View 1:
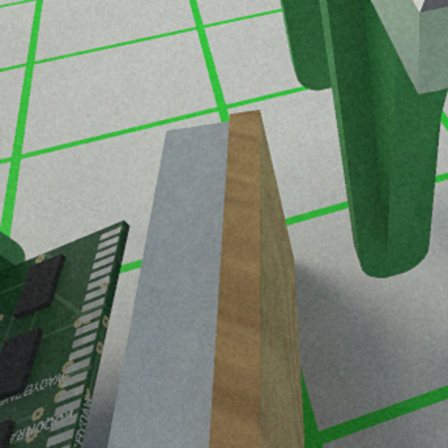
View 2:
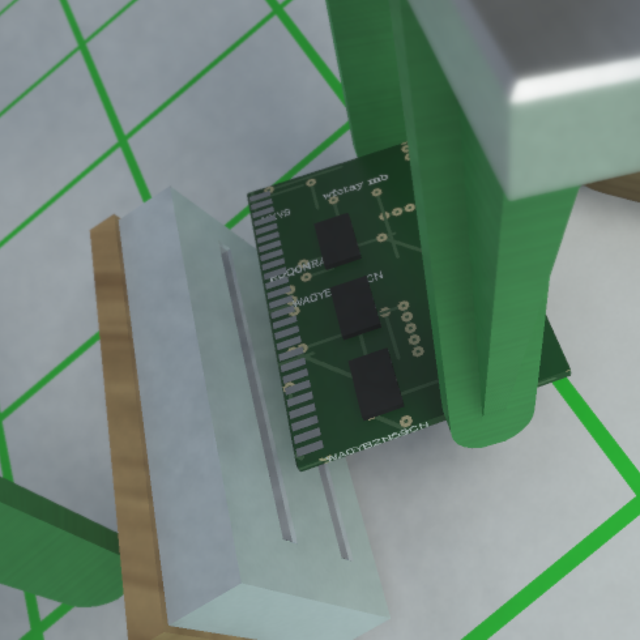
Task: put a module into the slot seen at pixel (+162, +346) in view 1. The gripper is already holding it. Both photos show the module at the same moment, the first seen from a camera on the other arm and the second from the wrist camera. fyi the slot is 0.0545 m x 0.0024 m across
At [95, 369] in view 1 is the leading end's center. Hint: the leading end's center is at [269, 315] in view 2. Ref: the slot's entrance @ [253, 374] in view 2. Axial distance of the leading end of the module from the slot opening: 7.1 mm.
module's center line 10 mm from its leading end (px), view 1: [29, 394]
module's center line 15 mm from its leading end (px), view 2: [364, 283]
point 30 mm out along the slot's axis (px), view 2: [416, 273]
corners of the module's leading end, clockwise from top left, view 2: [246, 196], [250, 202], [299, 467], [295, 462]
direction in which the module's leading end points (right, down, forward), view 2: [-0.94, 0.32, -0.10]
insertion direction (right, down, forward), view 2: [-0.84, 0.52, 0.13]
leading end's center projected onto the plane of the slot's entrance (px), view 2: [231, 339]
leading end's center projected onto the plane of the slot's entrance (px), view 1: [151, 359]
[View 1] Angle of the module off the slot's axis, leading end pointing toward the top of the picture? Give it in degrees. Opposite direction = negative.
10
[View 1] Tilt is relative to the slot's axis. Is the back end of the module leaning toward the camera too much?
No
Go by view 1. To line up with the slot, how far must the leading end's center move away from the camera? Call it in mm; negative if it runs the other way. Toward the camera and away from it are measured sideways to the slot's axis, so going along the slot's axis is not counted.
6.1
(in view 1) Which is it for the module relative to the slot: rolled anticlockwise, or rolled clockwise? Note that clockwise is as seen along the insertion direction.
clockwise
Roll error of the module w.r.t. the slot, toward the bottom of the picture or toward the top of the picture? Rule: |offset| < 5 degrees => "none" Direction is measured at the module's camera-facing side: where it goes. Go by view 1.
none
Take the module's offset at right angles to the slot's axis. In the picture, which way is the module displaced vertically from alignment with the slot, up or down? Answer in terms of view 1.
Down
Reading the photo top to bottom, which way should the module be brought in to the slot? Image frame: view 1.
Toward the top
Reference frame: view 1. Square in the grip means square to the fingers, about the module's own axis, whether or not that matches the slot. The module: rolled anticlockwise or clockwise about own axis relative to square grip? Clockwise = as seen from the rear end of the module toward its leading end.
anticlockwise
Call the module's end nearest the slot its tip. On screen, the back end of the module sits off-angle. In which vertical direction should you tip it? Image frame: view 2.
Up
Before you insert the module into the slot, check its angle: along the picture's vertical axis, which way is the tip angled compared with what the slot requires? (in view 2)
Up
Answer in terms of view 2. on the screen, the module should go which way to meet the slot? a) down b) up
a
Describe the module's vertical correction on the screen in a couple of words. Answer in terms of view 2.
Move it down
